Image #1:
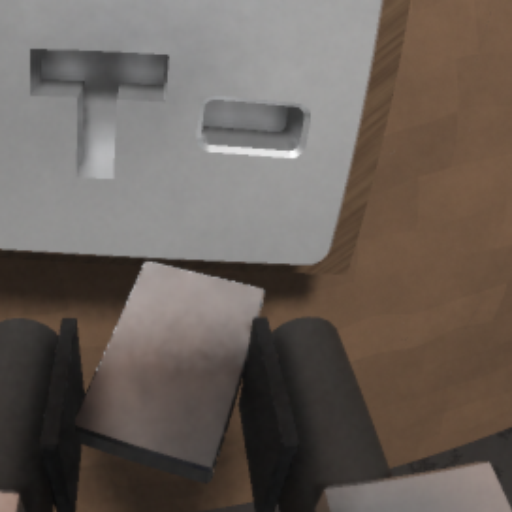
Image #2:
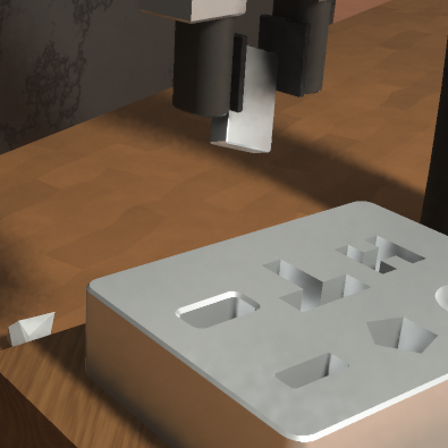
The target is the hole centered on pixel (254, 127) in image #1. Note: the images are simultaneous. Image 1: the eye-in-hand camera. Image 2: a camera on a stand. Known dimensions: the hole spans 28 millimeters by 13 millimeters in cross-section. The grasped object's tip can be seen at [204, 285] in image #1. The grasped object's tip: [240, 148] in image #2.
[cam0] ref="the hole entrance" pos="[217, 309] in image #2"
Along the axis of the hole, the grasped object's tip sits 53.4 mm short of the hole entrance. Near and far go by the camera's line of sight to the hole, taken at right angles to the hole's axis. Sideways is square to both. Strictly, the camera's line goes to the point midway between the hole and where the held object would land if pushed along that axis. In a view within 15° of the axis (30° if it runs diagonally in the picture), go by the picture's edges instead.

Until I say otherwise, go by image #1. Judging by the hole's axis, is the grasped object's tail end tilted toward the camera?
no
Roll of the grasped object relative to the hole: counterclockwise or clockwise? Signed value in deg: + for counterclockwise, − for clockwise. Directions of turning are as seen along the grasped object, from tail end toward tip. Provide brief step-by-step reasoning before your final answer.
Across its tip, its midline runs from [149, 272] to [260, 299]
Matched to the hole, that would run from [149, 270] to [260, 301]
So it's rolled about 4° counterclockwise
Answer: 4
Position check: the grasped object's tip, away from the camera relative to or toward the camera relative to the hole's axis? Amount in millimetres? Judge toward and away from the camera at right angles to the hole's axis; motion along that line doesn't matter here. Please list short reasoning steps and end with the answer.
Image #1: tip at [204, 285], hole at [254, 127]
Image #2: tip at [240, 148], hole at [217, 309]
Let g be the gap along the axis, d the offset away from image #1's camera, and s the offset to the right in image #1
s ≈ -21.9 mm
In image #1 it looks 21.2 mm out along the axis: 0.37 g + 0.91 d + 0.18 s = 21.2
In image #2 it looks 57.6 mm out along the axis: 0.87 g + 0.19 d - 0.45 s = 57.6
Solving: g = 53.6 mm, d = 5.8 mm
Answer: 5.8 mm away
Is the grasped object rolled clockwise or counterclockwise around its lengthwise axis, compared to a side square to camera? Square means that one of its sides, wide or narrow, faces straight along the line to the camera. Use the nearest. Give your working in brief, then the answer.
Across its tip, its midline runs from [149, 272] to [260, 299]
Square to the camera, that would run from [149, 266] to [258, 304]
So it's rolled about 9° counterclockwise
Answer: counterclockwise
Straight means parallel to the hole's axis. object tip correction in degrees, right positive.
-26
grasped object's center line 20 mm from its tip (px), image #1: [171, 376]
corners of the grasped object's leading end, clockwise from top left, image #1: [148, 260], [262, 288], [258, 309], [150, 282]
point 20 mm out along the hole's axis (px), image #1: [270, 155]
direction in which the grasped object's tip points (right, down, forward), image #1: [0.34, -0.71, 0.62]
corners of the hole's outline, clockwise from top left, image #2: [176, 312], [235, 292], [259, 306], [199, 327]
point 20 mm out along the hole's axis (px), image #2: [222, 259]
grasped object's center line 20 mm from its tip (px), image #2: [245, 92]
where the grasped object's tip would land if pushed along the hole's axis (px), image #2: [228, 281]
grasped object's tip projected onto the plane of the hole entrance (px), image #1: [185, 172]
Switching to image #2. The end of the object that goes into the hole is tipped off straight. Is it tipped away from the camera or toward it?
toward
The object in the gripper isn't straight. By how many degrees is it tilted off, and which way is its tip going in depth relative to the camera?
28°, tip toward the camera
